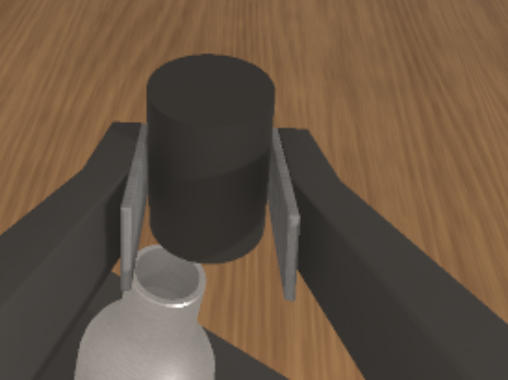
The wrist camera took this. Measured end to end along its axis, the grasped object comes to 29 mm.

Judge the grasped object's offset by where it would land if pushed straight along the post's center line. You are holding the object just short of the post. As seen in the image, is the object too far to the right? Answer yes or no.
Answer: Yes
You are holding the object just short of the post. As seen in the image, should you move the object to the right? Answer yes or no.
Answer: No
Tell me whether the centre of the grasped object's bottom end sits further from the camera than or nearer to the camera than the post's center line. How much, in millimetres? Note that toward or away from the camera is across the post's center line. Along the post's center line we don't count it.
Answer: further, 2 mm
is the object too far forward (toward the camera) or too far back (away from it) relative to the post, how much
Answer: too far back, 2 mm
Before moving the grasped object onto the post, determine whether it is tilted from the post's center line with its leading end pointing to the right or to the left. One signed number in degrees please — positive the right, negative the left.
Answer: 9
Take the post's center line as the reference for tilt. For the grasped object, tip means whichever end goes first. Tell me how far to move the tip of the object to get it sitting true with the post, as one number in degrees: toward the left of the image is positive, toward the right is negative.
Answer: 9°
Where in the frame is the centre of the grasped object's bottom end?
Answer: (206, 221)
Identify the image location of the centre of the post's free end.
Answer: (167, 273)
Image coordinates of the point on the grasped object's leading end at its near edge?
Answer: (196, 264)
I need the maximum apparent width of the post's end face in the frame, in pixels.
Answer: 80 px
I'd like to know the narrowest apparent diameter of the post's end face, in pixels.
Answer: 60 px
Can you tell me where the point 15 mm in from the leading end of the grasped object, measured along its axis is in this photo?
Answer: (208, 155)
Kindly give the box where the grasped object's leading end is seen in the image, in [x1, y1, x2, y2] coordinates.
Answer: [149, 182, 264, 265]
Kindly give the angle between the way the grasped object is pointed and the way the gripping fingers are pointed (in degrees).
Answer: 73 deg
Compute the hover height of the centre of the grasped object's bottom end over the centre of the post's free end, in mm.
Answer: 14 mm
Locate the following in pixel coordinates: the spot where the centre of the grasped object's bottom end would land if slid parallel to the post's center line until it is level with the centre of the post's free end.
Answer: (192, 273)
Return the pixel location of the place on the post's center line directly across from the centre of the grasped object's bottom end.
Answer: (180, 220)
